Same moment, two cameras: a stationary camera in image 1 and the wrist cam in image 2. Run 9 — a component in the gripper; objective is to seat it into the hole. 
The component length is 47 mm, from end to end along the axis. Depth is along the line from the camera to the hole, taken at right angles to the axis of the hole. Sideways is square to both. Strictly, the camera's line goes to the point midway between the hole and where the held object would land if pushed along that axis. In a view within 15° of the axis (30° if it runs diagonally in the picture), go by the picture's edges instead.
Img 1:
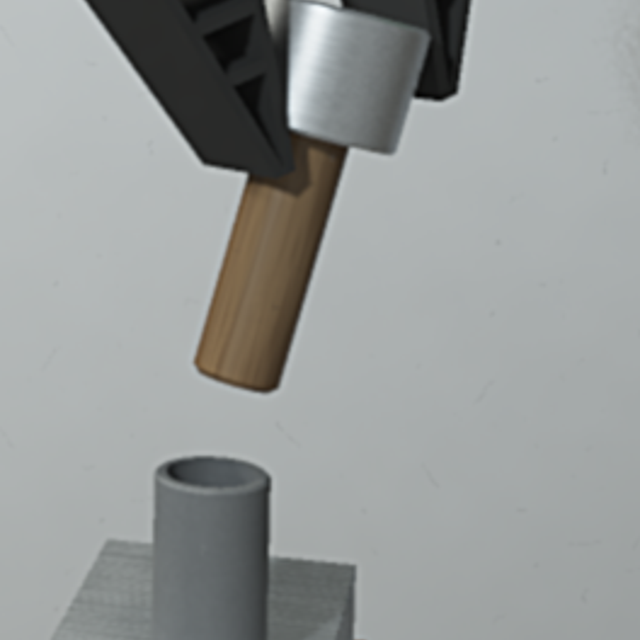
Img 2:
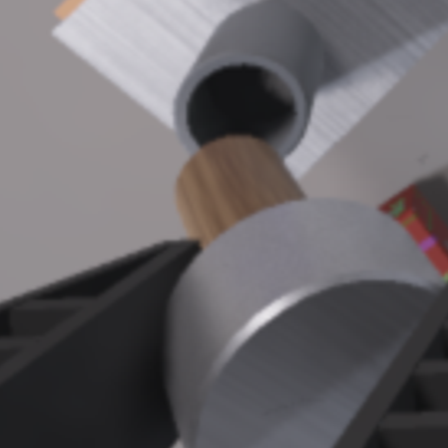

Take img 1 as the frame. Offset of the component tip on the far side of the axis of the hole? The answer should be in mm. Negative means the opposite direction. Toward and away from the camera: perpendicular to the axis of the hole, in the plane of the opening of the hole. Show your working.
Img 1: tip at [233, 382], hole at [212, 472]
Img 2: tip at [230, 183], hole at [241, 113]
Let g be the gap along the axis, d the offset away from img 1's camera, and s the offset to the right in img 1
s ≈ 2.4 mm
In img 1 it looks 11.1 mm out along the axis: 0.95 g + 0.31 d = 11.1
In img 2 it looks 6.9 mm out along the axis: 0.31 g - 0.92 d + 0.24 s = 6.9
Solving: g = 12.5 mm, d = -2.6 mm
Answer: -2.6

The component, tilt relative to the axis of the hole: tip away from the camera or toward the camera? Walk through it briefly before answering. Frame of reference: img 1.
If it were straight, the component would be seen about 74° from end-on
It's seen about 82° from end-on
Its back end leans 82 - 74 = 8° away from the camera, so its tip points toward the camera
Answer: toward

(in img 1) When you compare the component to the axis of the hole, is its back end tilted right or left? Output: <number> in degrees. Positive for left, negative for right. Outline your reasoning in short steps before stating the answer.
Tip at [233, 382]
30 mm back along its center line: [303, 145]
If it were straight, that would be at [238, 140]
The difference has a component of 64.9 px right
At about 8.61 px/mm, that's 64.9 / 8.61 = 7.5 mm
Its back end leans asin(7.5 / 30) = 14° that way, so its tip points left
Answer: -14
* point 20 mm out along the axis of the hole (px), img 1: [215, 316]
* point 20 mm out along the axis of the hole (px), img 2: [215, 175]
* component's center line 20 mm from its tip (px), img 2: [271, 262]
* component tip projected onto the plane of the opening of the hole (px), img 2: [245, 144]
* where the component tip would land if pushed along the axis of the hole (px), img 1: [231, 480]

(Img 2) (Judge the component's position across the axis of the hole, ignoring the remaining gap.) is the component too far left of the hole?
no

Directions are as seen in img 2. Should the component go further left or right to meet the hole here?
left

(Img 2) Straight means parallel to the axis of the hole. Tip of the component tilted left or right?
Left
